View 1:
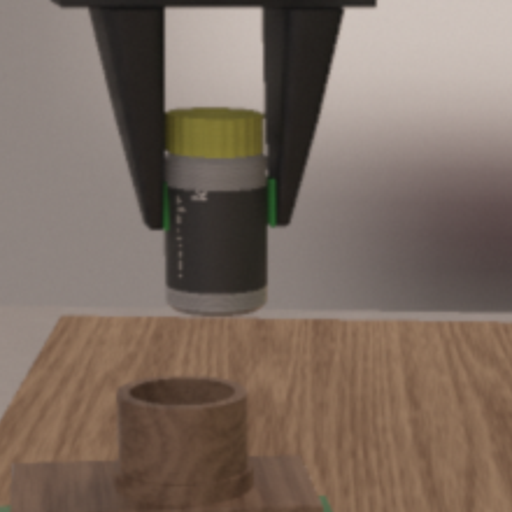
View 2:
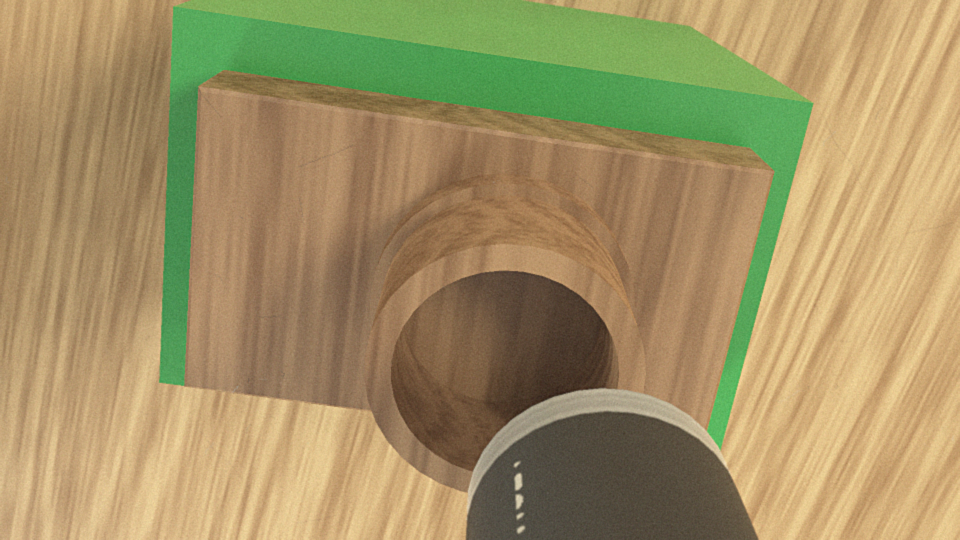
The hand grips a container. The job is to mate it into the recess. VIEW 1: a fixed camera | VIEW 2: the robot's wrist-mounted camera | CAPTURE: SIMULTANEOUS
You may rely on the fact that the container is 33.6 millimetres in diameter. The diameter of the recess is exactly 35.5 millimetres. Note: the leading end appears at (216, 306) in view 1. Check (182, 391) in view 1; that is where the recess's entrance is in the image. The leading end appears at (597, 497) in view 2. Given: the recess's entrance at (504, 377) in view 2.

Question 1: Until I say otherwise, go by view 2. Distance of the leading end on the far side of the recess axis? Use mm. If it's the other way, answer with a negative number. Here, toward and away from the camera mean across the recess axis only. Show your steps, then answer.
View 2: leading end at (597, 497), recess at (504, 377)
View 1: leading end at (216, 306), recess at (182, 391)
Let g be the gap along the axis, d the offset away from view 2's camera, and s the offset to the right in view 2
s ≈ 11.1 mm
In view 2 it looks 15.9 mm out along the axis: 0.45 g + 0.89 d - 0.07 s = 15.9
In view 1 it looks 28.1 mm out along the axis: 0.97 g - 0.24 d + 0.08 s = 28.1
Solving: g = 29.1 mm, d = 4.0 mm
Answer: 4.0

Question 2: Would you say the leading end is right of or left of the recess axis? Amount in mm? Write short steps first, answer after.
Leading end at (597, 497), recess at (504, 377)
Gap along the axis ≈ 29.1 mm
Pushed straight in, it lands at (578, 392)
Its miss has a component of 71.3 px right
Scale that way ≈ 6.41 px/mm
Offset = 71.3 / 6.41 = 11.1 mm
Answer: 11.1 mm right
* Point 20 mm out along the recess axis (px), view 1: (181, 333)
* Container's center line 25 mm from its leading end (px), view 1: (215, 231)
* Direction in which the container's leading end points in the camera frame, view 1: [-0.02, 0.94, 0.34]
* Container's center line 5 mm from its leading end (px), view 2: (601, 520)
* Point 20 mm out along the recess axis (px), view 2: (507, 443)
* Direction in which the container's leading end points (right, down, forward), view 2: [0.01, -0.35, 0.94]
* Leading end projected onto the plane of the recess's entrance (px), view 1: (217, 391)

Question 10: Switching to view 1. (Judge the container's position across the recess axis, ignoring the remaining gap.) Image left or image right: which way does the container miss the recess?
Image right
